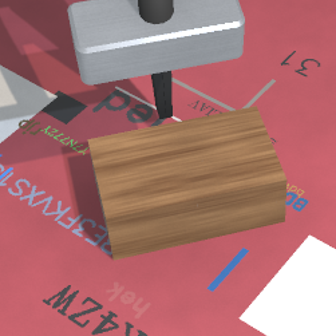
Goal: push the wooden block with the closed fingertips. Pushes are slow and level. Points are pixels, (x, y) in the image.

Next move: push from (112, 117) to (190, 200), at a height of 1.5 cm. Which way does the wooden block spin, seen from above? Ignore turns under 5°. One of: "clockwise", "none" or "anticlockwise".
anticlockwise
